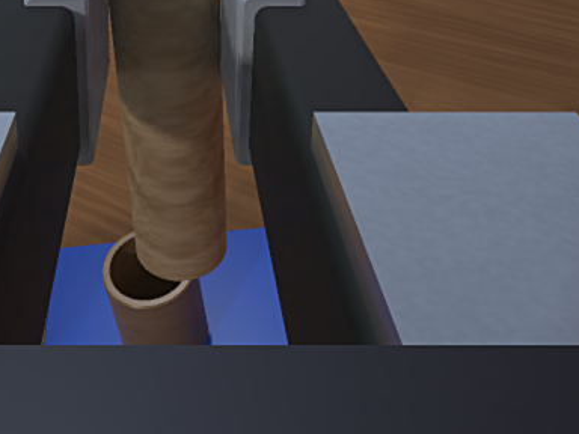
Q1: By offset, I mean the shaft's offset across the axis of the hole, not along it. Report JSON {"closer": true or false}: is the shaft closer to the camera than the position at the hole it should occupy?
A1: {"closer": true}
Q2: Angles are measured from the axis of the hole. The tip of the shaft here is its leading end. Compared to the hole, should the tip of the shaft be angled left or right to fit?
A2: Right.
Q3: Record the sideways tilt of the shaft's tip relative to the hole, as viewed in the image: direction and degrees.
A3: Left, 5°
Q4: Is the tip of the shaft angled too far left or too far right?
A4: Too far left
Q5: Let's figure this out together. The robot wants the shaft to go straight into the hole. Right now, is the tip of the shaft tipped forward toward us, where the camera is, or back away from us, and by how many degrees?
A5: Forward toward us, 5 degrees.
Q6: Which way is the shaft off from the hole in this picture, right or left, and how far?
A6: Right, 8 mm
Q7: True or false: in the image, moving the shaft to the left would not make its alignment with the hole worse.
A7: True
